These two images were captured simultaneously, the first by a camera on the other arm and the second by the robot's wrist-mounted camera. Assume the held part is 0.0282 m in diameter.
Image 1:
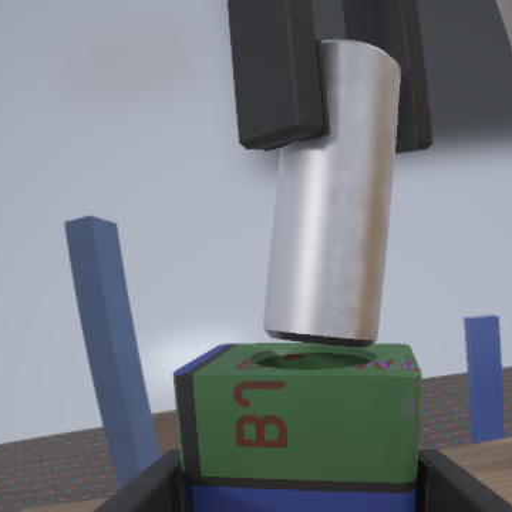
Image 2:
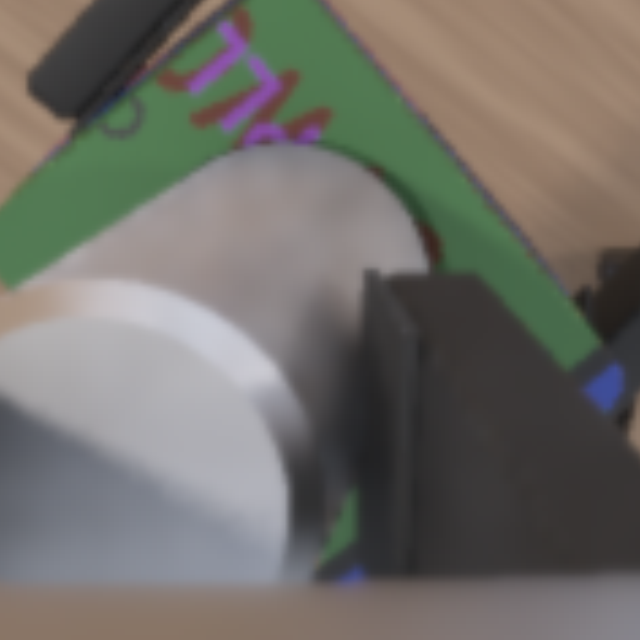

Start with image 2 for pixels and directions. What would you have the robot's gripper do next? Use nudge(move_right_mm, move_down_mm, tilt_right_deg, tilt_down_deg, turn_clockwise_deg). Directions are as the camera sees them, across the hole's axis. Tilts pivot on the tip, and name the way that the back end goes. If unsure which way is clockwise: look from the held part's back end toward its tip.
nudge(0.2, 2.1, 9, 0, 0)
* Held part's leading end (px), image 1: x=319, y=341
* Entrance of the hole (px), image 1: x=313, y=356
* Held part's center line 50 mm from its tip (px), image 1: x=338, y=146
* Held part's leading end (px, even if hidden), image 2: x=287, y=282
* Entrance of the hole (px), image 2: x=289, y=294
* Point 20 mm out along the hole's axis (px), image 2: x=289, y=338
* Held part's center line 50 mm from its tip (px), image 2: x=180, y=406
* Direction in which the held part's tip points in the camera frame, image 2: [0.21, -0.12, 0.97]
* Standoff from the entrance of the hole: 4 mm
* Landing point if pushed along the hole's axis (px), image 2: x=287, y=274
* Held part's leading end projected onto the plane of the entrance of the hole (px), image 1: x=319, y=357
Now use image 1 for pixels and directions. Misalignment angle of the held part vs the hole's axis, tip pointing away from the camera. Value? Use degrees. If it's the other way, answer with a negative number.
-6
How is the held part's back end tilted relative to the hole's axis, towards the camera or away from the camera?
Away
